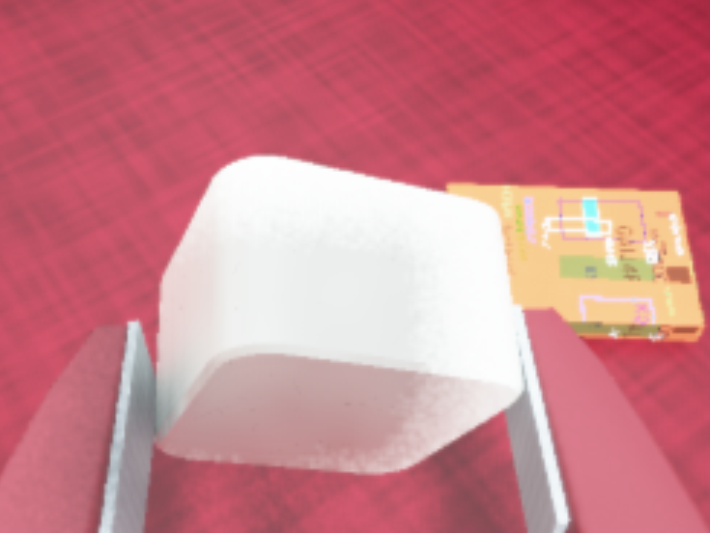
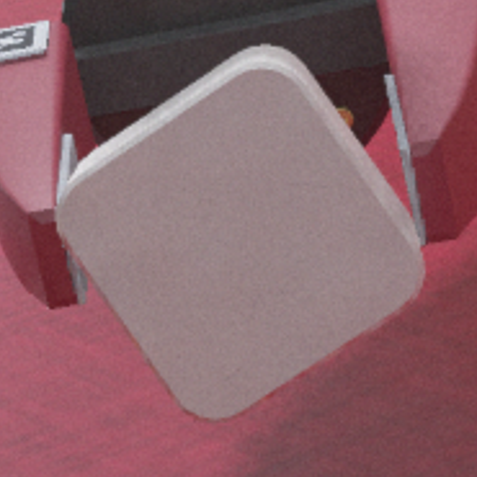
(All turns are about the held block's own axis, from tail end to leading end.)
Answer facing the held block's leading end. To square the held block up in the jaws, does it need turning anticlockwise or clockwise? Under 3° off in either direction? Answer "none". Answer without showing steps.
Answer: clockwise
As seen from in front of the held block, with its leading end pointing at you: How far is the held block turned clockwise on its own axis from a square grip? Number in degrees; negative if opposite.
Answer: -24
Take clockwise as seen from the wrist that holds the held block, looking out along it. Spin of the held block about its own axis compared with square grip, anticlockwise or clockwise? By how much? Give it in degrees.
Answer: 24° clockwise
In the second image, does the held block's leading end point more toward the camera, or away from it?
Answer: toward
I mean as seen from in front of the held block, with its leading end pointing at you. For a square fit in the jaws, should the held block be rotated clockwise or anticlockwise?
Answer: clockwise
